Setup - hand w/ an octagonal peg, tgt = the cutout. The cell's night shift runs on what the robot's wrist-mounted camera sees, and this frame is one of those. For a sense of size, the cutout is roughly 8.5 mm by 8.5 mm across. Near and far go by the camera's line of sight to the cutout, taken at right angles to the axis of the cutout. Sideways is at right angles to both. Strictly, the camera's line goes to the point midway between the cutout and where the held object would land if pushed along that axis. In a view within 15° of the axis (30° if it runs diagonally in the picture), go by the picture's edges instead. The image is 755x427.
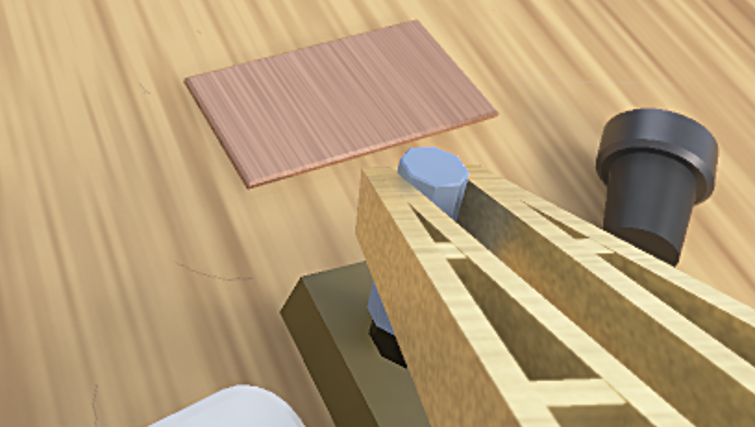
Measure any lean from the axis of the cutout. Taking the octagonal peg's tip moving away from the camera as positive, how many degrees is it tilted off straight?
-7°

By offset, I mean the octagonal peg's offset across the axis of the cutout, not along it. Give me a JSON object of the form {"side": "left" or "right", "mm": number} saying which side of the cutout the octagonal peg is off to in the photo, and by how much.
{"side": "left", "mm": 2.0}
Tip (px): (397, 316)
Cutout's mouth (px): (400, 337)
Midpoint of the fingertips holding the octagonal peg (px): (415, 198)
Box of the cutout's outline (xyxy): [369, 309, 431, 367]
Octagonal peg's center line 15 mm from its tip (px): (415, 242)
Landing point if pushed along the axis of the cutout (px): (389, 325)
